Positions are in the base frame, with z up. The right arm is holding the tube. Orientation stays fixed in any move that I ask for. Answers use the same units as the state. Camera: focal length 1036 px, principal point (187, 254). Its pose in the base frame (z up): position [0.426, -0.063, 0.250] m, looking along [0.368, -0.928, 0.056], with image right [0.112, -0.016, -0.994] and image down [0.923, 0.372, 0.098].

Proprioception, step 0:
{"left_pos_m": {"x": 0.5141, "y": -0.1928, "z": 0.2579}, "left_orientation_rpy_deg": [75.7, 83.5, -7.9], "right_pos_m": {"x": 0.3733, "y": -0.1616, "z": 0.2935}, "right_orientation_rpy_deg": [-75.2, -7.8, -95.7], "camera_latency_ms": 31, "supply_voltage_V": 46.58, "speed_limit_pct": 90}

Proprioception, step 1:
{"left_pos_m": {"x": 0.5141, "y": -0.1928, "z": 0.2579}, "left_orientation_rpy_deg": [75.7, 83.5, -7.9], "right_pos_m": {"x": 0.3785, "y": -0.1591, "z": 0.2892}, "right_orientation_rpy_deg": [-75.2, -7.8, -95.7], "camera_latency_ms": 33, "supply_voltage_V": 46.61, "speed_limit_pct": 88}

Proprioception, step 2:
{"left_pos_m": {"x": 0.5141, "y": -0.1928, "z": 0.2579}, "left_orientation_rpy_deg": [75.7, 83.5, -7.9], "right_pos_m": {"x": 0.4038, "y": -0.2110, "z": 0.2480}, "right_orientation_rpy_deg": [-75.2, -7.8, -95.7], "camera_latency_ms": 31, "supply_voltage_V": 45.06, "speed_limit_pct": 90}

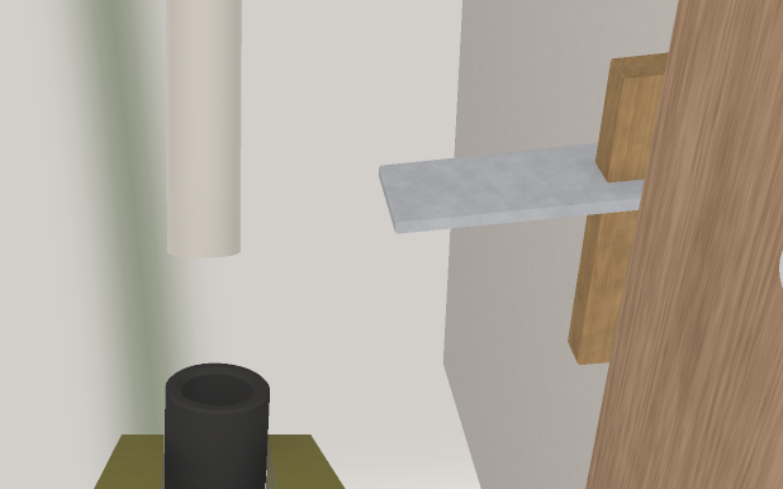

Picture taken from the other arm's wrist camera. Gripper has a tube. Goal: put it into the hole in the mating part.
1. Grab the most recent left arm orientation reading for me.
[75.7, 83.5, -7.9]
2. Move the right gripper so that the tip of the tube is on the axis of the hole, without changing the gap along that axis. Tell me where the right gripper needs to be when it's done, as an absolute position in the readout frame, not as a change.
{"x": 0.4041, "y": -0.2117, "z": 0.2456}
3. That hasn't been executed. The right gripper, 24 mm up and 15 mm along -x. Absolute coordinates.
{"x": 0.3888, "y": -0.2110, "z": 0.2720}
